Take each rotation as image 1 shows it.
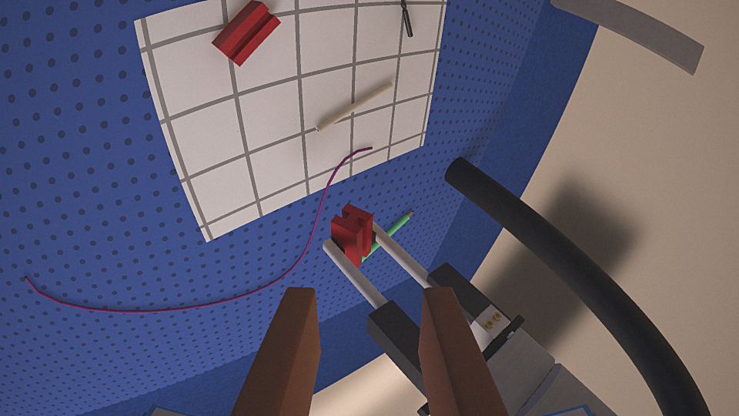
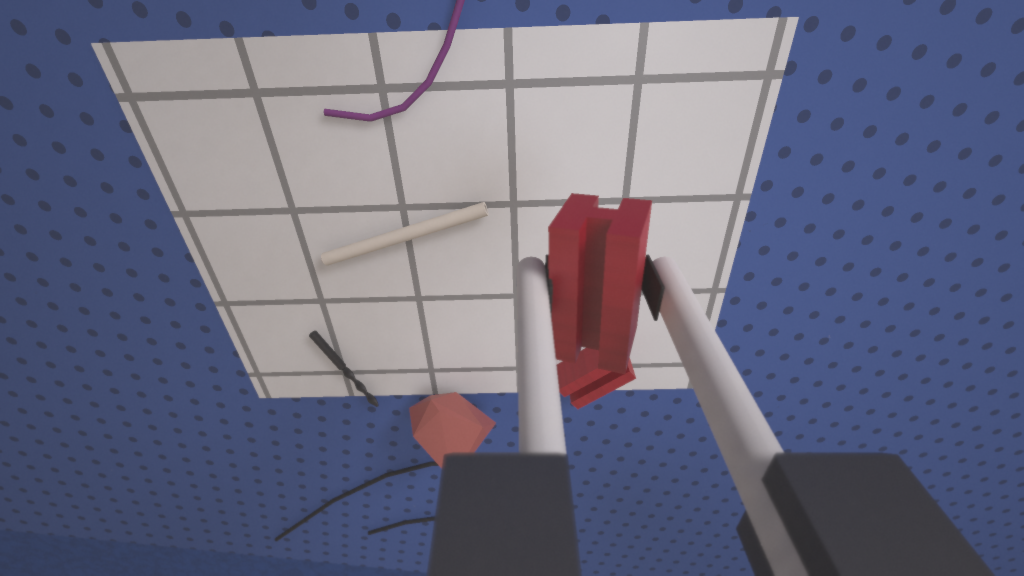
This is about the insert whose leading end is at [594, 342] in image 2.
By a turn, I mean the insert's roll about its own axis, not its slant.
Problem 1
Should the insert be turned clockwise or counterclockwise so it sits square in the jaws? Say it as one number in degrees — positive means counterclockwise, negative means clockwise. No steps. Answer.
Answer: -21.1
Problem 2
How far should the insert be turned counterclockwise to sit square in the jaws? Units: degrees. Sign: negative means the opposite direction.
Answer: -21.1
